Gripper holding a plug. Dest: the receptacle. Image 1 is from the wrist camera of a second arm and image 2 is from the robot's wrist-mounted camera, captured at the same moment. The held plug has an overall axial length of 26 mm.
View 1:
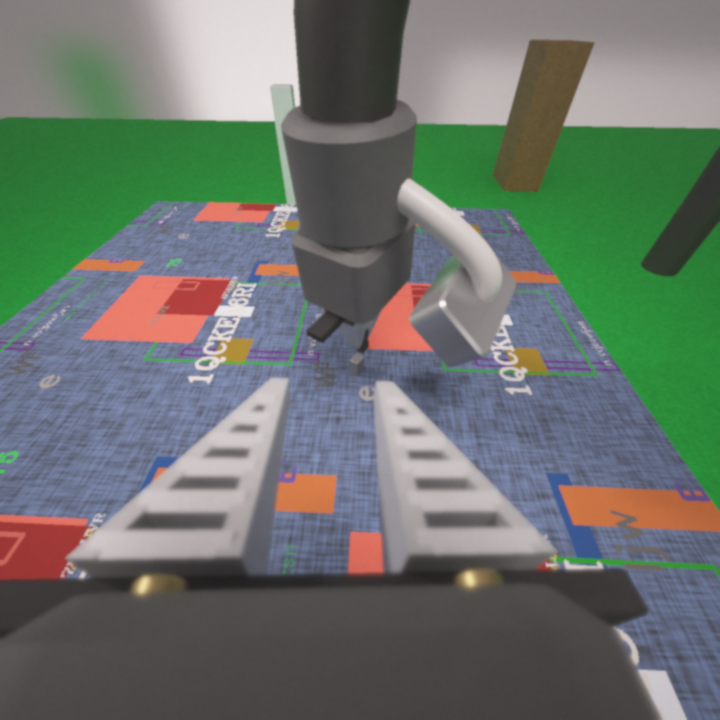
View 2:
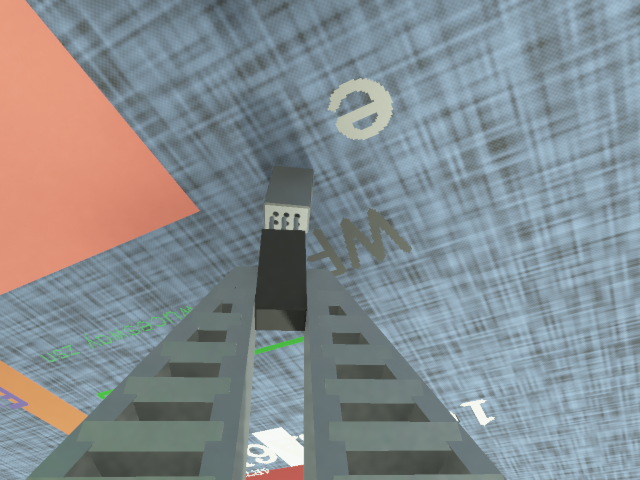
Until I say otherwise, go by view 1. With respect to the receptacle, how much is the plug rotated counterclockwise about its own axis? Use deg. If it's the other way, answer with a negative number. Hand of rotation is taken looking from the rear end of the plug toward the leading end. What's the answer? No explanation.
0

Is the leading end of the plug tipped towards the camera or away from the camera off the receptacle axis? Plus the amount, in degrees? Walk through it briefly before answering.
If it were straight, the plug would be seen about 45° from end-on
It's seen about 40° from end-on
Its rear end leans 45 - 40 = 5° towards the camera, so its leading end points away from the camera
Answer: away, 5°

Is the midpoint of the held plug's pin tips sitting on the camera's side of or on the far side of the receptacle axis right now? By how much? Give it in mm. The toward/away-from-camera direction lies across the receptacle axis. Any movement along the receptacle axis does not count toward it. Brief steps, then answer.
View 1: leading end at [363, 353], receptacle at [357, 358]
View 2: leading end at [283, 223], receptacle at [286, 219]
Let g be the gap along the axis, d the offset away from view 1's camera, and s the offset to the right in view 1
s ≈ 5.0 mm
In view 1 it looks 3.6 mm out along the axis: 0.69 g + 0.72 d - 0.01 s = 3.6
In view 2 it looks -0.3 mm across the axis (right is positive): -0.77 d - 0.64 s = -0.3
Solving: g = 9.2 mm, d = -3.8 mm
Answer: camera's side, 3.8 mm
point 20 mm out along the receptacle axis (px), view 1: [357, 340]
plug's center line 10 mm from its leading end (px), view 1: [362, 345]
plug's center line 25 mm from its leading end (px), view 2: [280, 314]
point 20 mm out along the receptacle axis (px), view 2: [275, 279]
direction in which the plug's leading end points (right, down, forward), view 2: [-0.04, -0.65, 0.76]
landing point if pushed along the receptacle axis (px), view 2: [288, 198]
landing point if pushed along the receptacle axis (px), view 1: [362, 361]
